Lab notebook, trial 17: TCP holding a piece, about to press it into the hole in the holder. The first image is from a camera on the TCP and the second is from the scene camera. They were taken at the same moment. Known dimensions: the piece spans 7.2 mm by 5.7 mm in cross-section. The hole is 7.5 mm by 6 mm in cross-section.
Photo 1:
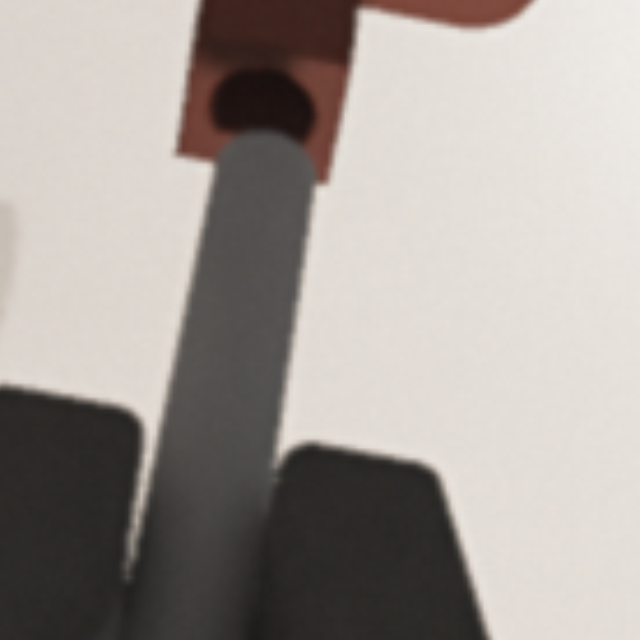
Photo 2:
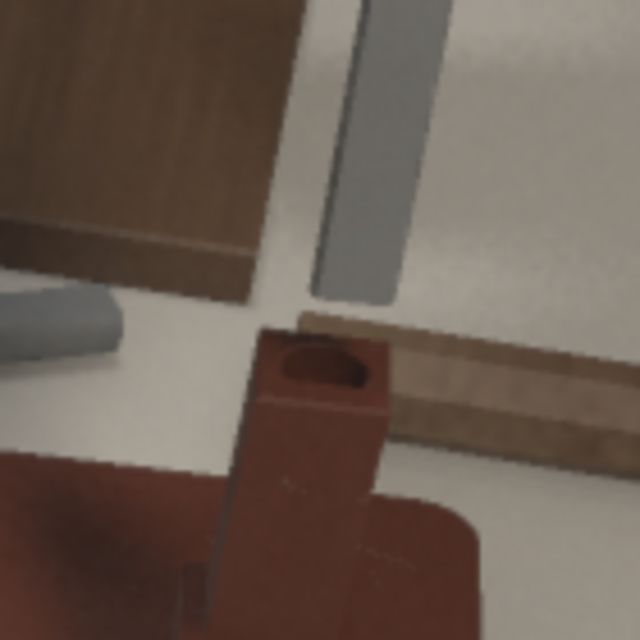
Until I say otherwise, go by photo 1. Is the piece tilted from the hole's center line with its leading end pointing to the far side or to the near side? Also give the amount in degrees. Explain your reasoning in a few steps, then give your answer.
Leading end at (264, 178)
30 mm back along its center line: (221, 422)
If it were straight, that would be at (220, 483)
The difference has a component of 55.9 px to the near side
At about 11.67 px/mm, that's 55.9 / 11.67 = 4.8 mm
Its rear end leans asin(4.8 / 30) = 9° that way, so its leading end points to the far side
Final answer: Far side, 9°

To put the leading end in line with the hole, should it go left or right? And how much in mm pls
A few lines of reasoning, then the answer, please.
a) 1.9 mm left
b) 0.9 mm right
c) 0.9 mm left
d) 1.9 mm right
Leading end at (264, 178), hole at (262, 113)
Gap along the axis ≈ 7.2 mm
Pushed straight in, it lands at (274, 115)
Its miss has a component of 12.2 px right
Scale that way ≈ 14.24 px/mm
Offset = 12.2 / 14.24 = 0.9 mm
Final answer: c

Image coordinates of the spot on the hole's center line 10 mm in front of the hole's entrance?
(248, 201)

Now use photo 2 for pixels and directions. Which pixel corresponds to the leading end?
(352, 293)

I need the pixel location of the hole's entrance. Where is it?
(325, 368)

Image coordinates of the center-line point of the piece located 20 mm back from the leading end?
(397, 55)

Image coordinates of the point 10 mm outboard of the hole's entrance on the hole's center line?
(348, 262)

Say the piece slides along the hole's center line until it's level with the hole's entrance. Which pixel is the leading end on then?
(335, 369)

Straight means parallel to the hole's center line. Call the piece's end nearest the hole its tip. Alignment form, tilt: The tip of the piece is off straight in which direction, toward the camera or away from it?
The tip is off straight by 9° toward the camera.

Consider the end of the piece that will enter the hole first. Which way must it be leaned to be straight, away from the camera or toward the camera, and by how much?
Away from the camera, 9°
